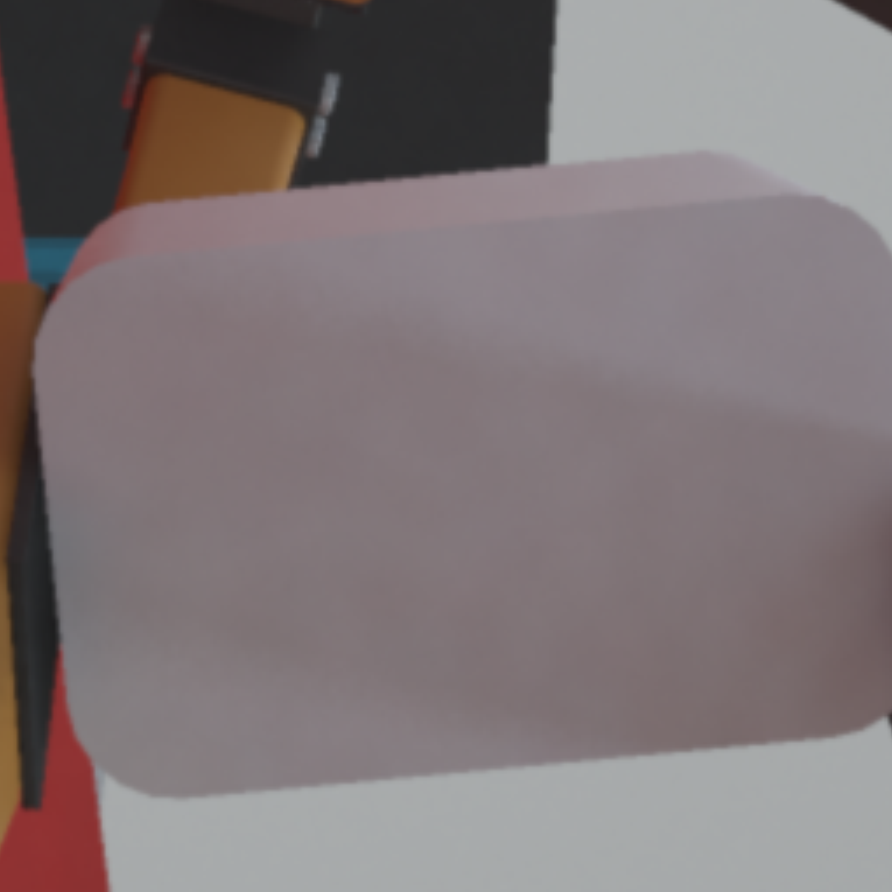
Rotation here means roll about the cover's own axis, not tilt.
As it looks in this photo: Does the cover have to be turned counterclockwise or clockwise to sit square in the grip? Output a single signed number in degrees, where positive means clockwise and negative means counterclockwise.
5
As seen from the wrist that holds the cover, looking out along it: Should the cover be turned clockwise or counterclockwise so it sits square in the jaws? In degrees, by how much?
clockwise, 5°
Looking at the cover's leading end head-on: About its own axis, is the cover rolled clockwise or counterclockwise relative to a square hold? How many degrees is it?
clockwise, 5°
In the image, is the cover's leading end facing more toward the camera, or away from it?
away
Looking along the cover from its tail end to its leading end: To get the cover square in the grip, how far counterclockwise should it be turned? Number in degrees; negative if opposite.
-5
